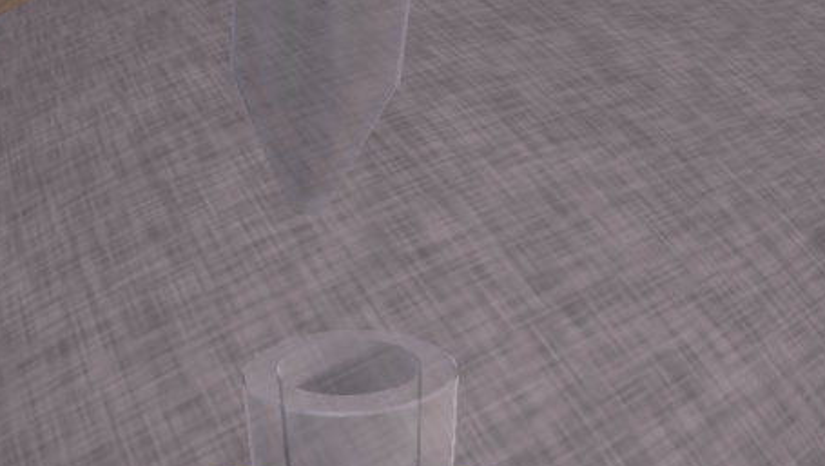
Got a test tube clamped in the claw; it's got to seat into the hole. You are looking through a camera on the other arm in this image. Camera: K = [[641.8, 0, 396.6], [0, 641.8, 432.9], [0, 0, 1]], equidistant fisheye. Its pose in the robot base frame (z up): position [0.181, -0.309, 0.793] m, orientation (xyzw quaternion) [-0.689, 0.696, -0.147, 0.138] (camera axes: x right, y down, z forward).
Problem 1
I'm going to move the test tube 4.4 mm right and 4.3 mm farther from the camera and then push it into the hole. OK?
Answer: Not yet. Swing the test tube's back end 5.1° left and 13.6° farther from the camera, pivoting on its tip. Then make that move, and slide it straight in.
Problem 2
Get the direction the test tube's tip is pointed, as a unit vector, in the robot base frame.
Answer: [-0.42, 0.11, -0.90]
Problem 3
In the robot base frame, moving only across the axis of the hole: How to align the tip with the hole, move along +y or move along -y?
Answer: -y
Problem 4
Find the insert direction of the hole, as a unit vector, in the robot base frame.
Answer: [-0.62, 0.00, -0.79]
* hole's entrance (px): (349, 364)
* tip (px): (306, 208)
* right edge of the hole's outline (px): (421, 361)
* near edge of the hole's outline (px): (352, 394)
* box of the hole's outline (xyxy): [277, 339, 421, 394]
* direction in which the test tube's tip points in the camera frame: [-0.11, 0.74, 0.66]
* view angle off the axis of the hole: 67.6°
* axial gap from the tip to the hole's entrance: 20.8 mm
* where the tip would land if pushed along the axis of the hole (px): (315, 379)
